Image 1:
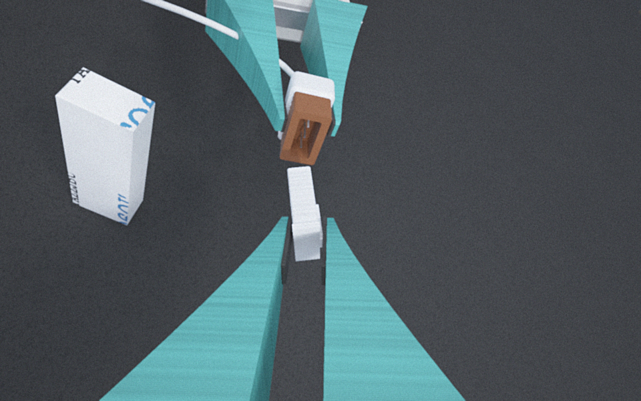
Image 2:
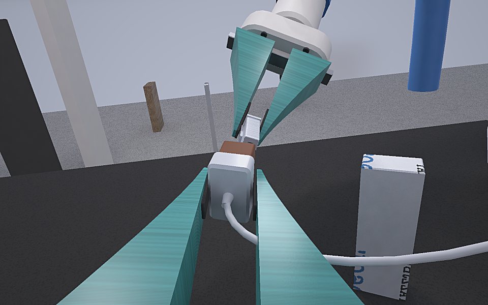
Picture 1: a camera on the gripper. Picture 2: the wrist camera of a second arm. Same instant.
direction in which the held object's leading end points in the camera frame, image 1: [-0.12, -0.81, 0.58]
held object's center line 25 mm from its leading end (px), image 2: [248, 132]
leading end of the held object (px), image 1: [299, 184]
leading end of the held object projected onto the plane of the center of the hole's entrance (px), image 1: [300, 147]
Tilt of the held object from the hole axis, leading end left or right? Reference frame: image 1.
left
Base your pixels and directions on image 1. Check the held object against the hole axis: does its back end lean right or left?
right
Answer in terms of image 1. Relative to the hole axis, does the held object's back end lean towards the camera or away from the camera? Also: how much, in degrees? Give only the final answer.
away, 2 deg
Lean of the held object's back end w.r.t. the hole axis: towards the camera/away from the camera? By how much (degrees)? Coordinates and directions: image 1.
away, 2 deg
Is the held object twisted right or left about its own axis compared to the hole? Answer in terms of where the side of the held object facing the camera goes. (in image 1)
left
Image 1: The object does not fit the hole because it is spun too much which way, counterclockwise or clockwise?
counterclockwise
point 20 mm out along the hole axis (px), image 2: [246, 146]
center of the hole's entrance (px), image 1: [304, 139]
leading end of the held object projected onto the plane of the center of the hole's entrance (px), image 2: [239, 174]
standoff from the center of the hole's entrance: 20.3 mm
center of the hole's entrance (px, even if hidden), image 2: [239, 166]
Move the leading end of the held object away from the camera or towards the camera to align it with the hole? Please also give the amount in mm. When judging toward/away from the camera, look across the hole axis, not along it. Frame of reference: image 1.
towards, 4.5 mm
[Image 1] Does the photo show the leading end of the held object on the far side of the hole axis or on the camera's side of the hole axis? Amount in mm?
far side, 4.5 mm
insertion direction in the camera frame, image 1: [-0.01, -0.79, 0.61]
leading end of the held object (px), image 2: [246, 153]
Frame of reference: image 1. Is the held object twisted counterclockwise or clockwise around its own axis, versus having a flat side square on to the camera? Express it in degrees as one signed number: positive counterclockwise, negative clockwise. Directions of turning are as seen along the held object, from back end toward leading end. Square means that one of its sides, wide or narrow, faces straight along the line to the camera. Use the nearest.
-2
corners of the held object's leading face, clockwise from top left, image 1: [287, 168], [310, 165], [310, 199], [290, 201]
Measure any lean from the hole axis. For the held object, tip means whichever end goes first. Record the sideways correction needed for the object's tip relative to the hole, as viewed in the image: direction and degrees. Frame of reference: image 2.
Left, 7°
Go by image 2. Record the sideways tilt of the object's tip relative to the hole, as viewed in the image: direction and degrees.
Right, 7°
